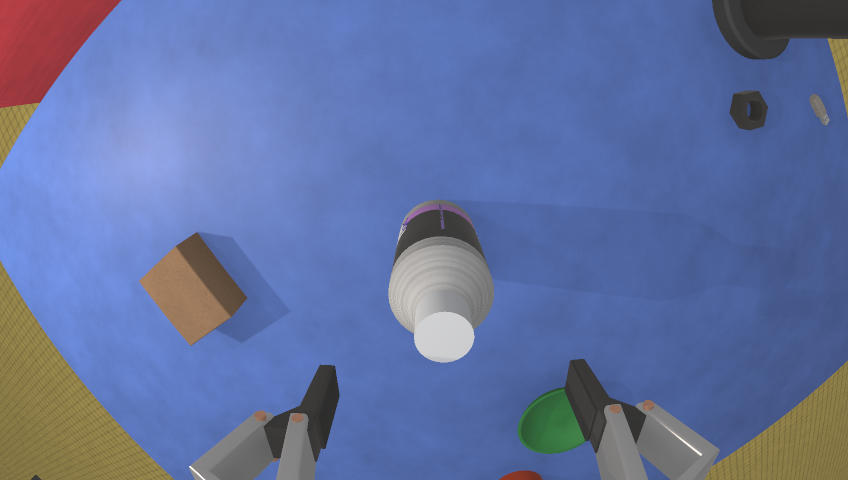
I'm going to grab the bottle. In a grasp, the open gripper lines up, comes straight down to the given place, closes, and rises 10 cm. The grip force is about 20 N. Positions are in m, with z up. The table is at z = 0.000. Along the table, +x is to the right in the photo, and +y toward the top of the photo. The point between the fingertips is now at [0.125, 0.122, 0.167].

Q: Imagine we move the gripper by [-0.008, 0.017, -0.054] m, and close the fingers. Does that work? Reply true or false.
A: true

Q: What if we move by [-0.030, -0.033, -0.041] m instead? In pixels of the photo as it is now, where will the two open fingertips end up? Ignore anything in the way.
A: [305, 380] and [486, 381]

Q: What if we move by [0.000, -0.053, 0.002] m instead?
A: [348, 459] and [549, 454]

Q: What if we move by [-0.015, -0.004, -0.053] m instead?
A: [329, 329] and [514, 327]

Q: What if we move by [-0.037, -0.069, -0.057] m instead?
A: [309, 407] and [469, 409]

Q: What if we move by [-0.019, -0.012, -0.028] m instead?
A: [313, 365] and [513, 364]

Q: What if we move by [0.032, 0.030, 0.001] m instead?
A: [406, 327] and [642, 316]

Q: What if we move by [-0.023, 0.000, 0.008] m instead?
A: [284, 387] and [520, 388]

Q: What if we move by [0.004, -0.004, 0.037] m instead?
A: [331, 444] and [597, 435]
